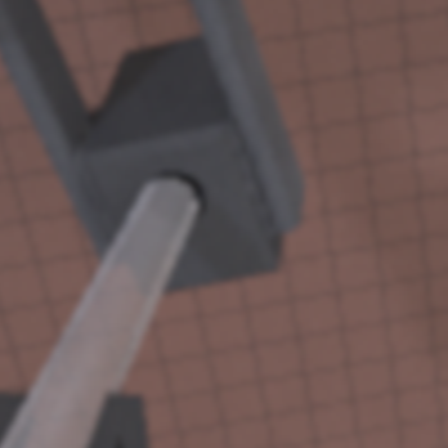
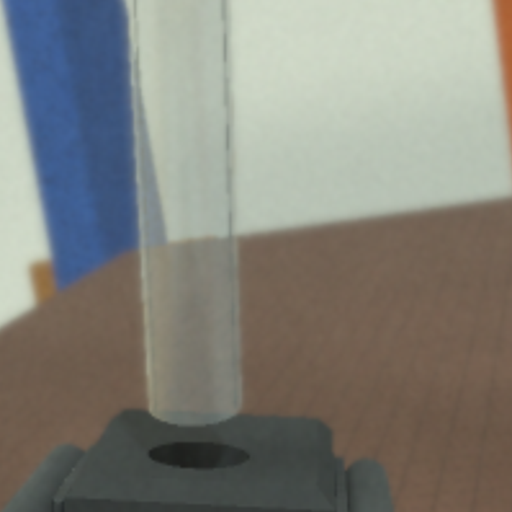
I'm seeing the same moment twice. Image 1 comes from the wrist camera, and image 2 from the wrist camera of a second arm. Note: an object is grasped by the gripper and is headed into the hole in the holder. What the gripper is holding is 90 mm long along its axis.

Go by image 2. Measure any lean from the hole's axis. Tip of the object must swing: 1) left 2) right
1

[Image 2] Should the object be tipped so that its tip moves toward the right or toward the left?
Its tip should move toward the left.

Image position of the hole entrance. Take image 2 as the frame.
(198, 454)

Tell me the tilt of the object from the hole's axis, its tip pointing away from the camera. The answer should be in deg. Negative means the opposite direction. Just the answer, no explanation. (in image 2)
+10.8

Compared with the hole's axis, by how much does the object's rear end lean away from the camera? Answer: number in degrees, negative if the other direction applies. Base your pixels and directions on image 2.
-10.8

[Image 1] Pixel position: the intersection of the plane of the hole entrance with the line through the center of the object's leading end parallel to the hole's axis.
(173, 186)

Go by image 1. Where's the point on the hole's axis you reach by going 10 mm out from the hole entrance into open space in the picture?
(167, 229)

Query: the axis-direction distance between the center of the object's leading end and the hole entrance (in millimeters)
5.7

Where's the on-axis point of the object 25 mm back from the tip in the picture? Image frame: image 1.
(139, 263)

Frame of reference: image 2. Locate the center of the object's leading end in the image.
(195, 405)

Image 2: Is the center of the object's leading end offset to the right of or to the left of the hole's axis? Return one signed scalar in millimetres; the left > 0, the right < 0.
+0.5

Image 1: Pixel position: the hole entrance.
(176, 197)

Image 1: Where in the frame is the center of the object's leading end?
(168, 204)

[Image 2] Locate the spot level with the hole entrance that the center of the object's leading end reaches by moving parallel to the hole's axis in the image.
(193, 460)

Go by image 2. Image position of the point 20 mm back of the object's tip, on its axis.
(187, 215)

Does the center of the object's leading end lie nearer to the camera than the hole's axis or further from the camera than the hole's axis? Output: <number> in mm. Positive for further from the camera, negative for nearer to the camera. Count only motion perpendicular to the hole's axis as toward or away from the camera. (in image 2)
-2.2

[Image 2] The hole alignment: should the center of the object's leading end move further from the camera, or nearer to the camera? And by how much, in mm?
2.2 mm further

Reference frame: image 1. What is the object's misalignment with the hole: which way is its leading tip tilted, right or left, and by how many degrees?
Right, 3.7 degrees

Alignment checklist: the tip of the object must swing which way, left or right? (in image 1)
left
